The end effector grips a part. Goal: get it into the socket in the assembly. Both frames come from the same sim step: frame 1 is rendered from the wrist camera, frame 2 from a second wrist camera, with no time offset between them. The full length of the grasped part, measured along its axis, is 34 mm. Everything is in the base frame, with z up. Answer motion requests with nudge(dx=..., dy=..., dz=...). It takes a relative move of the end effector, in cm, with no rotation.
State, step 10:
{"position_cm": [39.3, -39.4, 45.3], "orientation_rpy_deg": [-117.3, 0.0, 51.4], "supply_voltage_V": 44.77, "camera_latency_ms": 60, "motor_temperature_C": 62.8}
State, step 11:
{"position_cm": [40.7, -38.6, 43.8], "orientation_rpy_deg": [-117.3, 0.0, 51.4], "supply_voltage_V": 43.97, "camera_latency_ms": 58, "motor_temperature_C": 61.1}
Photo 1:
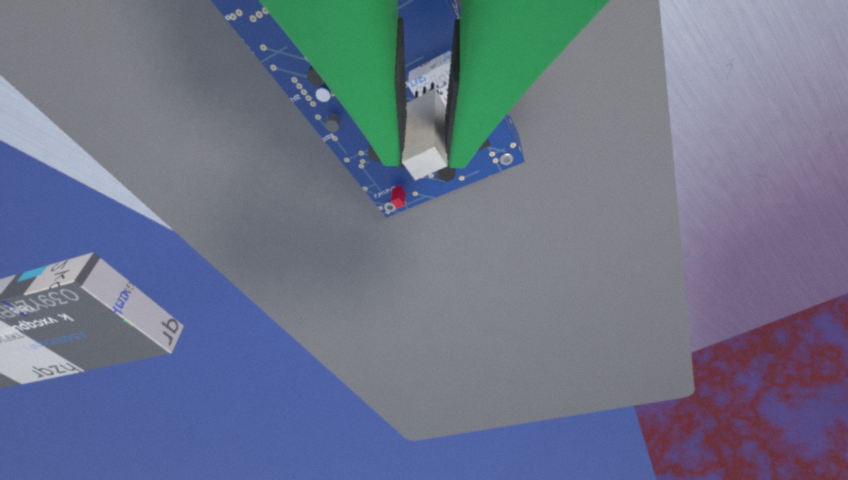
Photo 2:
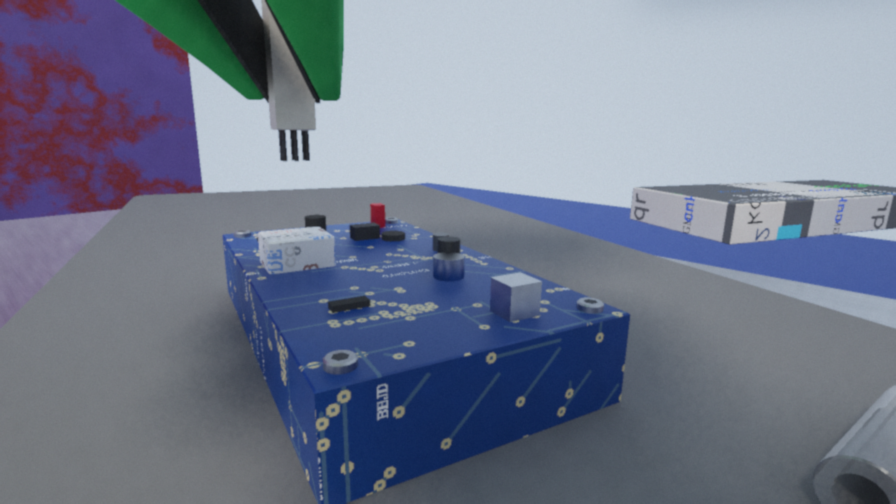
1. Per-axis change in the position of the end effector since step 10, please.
[1.4, 0.8, -1.5]
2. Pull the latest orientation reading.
[-117.3, 0.0, 51.4]
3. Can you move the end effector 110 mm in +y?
nudge(dx=0.0, dy=11.0, dz=0.0)
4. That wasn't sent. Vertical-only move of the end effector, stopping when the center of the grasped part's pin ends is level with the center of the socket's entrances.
nudge(dx=0.0, dy=0.0, dz=-1.9)
